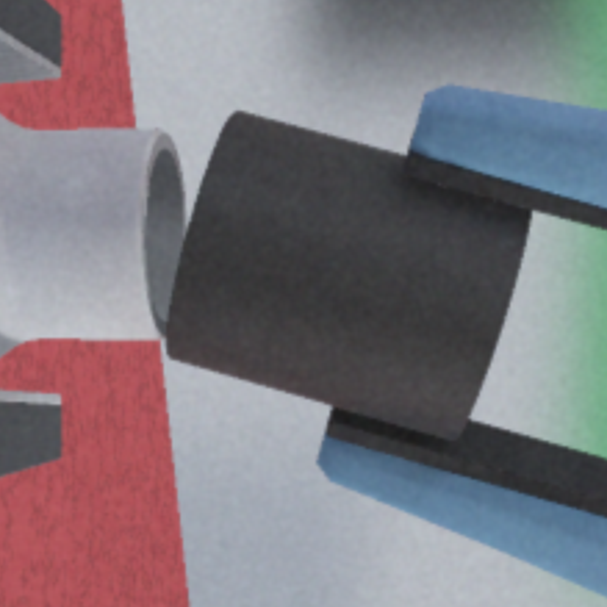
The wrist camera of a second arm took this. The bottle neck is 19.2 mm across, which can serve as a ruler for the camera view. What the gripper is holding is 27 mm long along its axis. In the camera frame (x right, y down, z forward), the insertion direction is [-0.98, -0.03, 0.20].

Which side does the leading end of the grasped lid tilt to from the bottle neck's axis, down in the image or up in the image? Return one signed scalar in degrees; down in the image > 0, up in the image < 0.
-15

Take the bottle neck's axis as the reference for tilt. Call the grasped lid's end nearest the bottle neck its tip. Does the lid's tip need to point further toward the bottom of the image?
Yes

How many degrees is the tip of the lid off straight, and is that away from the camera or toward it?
4°, toward the camera

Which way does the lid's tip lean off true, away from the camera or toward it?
Toward

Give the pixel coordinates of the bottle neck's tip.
x=166, y=235

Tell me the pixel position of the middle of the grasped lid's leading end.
x=202, y=236

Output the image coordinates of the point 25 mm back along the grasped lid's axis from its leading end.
x=469, y=310

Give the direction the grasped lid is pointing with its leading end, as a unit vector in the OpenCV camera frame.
[-0.96, -0.28, 0.09]

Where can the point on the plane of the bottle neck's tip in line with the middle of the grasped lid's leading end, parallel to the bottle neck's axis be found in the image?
x=166, y=236

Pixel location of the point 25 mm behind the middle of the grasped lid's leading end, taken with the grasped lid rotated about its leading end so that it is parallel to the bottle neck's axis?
x=483, y=236
